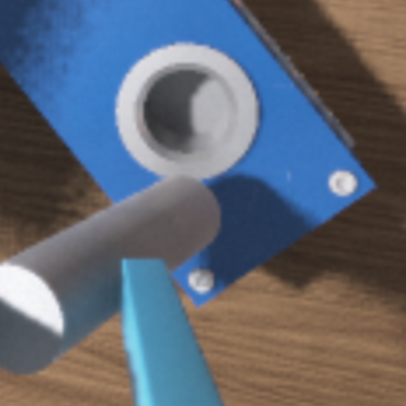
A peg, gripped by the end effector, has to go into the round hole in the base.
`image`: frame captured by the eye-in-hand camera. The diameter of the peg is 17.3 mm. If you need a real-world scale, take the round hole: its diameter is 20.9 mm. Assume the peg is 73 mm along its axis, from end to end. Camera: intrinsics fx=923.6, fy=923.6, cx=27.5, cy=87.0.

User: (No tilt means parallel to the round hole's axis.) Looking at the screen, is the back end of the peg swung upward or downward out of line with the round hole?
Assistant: upward

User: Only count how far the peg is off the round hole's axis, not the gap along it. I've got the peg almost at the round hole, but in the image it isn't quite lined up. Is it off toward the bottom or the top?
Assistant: bottom

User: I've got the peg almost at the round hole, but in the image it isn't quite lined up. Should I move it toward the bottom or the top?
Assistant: top

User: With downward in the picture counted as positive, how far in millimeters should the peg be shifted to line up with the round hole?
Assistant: -18.4 mm

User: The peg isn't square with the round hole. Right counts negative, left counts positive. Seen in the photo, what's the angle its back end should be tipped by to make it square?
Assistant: -19°
